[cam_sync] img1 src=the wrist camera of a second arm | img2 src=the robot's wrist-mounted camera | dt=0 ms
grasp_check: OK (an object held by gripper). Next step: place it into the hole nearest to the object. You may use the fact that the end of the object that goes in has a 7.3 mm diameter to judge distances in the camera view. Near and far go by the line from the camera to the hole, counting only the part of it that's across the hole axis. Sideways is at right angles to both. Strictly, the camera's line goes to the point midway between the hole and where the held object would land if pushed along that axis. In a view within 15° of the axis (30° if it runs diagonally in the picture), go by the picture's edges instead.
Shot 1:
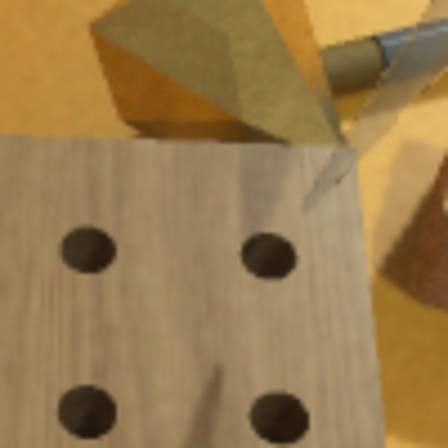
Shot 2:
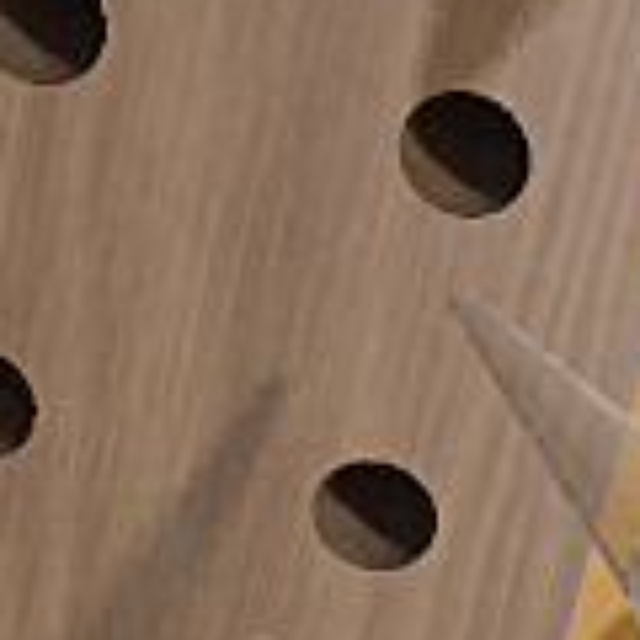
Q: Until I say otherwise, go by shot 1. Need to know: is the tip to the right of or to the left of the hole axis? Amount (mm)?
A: right, 3 mm
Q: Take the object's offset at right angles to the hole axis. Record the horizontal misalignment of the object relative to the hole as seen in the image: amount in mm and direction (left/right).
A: 3 mm right
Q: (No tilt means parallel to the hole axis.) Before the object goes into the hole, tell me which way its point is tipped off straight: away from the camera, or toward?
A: Toward
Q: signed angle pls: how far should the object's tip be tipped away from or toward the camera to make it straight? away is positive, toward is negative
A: +14°
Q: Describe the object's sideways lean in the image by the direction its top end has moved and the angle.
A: Right, 17°
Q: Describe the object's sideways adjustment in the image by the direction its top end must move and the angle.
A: Left, 17°
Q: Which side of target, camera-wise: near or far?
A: Near.
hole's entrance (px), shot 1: (268, 256)
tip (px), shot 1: (304, 209)
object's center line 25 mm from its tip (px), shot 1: (410, 74)
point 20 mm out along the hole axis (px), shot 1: (293, 170)
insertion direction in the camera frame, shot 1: [-0.03, 0.51, 0.86]
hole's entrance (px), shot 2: (464, 154)
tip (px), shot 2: (460, 300)
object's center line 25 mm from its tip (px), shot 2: (599, 457)
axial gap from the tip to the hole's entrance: 16 mm
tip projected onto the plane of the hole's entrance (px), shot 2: (485, 207)
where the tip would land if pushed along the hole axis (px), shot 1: (283, 273)
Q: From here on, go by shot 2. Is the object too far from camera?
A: Yes
